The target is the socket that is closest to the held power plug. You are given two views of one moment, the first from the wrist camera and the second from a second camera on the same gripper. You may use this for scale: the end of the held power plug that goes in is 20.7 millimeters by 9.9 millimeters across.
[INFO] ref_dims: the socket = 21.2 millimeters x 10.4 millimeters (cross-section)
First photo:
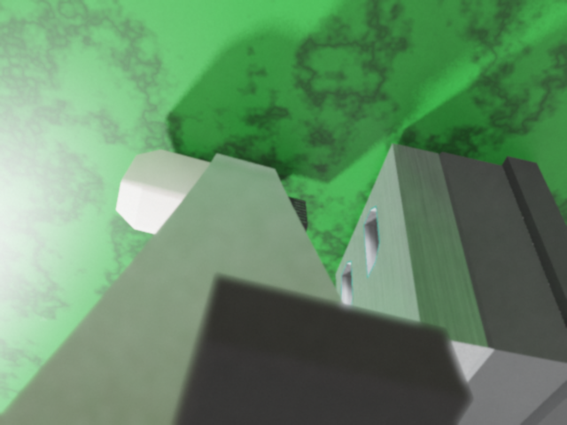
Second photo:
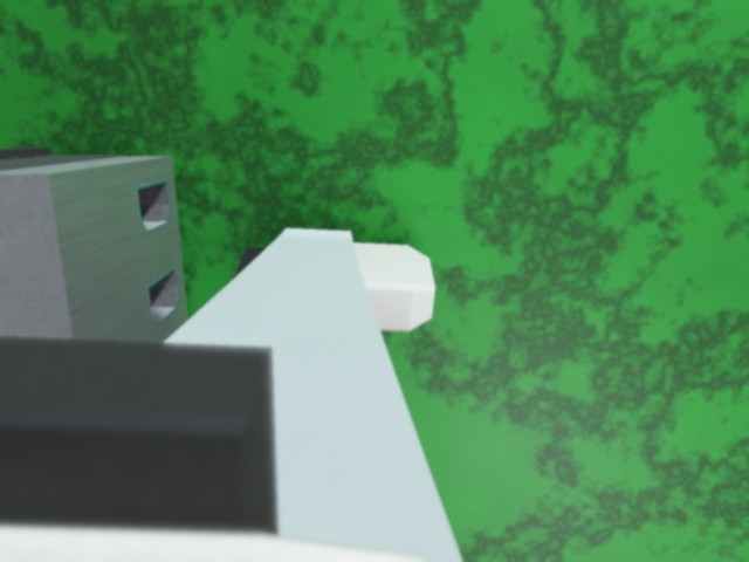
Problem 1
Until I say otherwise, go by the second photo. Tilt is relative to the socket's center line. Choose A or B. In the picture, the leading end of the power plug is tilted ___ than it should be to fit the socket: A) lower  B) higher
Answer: B
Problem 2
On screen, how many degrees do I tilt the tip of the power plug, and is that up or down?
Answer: 3°, down
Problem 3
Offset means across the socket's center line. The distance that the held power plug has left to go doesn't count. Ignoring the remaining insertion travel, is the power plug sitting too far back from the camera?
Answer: Yes.
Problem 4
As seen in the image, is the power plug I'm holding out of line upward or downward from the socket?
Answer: upward
